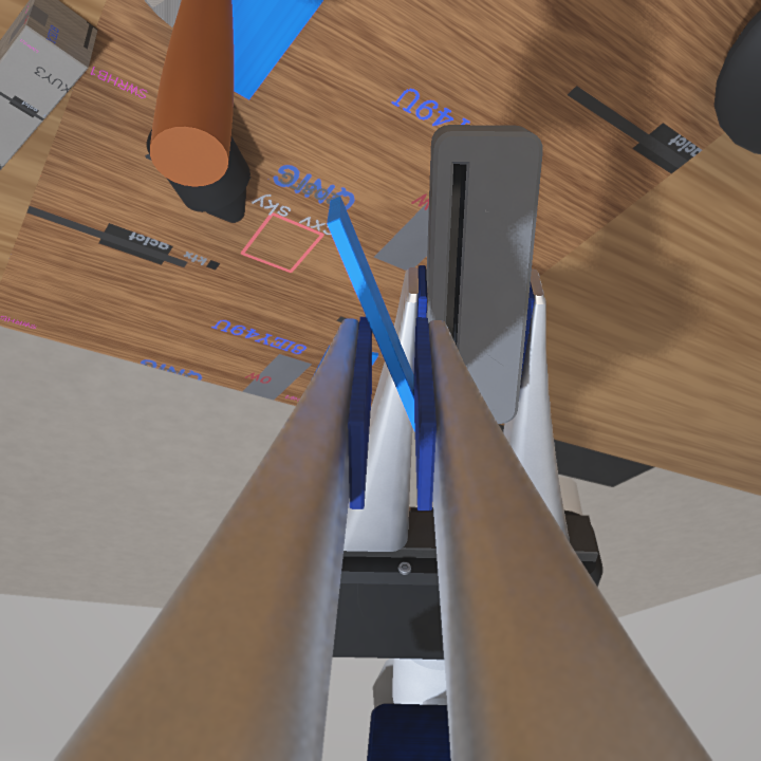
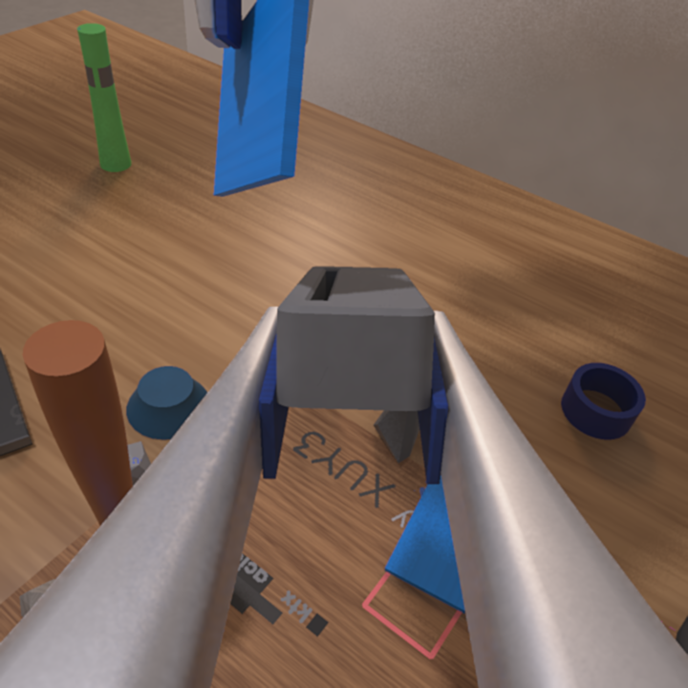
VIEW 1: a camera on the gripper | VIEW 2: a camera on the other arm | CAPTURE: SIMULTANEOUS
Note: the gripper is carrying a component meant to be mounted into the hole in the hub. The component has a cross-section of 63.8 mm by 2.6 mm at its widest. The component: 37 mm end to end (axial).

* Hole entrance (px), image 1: (453, 289)
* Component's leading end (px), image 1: (386, 322)
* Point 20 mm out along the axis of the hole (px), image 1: (459, 314)
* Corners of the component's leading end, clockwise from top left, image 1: (330, 200), (341, 196), (436, 430), (427, 433)
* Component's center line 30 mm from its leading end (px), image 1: (394, 361)
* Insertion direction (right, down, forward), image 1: [0.02, -0.41, 0.91]
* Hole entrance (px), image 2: (326, 280)
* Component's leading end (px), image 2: (245, 188)
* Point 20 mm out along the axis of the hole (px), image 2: (328, 189)
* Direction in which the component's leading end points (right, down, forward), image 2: [-0.10, 0.99, 0.13]
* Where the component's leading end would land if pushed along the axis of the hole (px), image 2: (246, 279)
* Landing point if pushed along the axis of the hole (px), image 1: (387, 297)
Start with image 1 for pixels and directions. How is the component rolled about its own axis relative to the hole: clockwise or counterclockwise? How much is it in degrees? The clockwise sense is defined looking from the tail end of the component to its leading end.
Counterclockwise, 22.2°
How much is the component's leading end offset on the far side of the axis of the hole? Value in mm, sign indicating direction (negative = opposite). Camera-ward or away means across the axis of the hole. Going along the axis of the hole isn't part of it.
0.4
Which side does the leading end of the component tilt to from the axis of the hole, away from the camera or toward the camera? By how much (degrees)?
Away, 3.8°
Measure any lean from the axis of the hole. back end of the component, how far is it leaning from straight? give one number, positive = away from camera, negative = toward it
-3.8°
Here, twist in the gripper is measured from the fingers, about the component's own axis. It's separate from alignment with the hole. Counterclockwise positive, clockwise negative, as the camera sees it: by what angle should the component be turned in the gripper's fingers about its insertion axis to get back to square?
-22.3°
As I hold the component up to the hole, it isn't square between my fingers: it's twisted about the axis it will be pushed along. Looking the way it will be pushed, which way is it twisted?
Counterclockwise
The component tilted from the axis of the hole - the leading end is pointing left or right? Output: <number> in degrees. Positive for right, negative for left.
-4.5
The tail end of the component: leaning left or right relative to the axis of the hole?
Right
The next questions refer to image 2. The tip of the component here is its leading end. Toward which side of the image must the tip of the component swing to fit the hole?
Right
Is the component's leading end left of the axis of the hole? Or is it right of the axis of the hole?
Left
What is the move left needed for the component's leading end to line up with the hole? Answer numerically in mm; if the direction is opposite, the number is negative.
-17.8
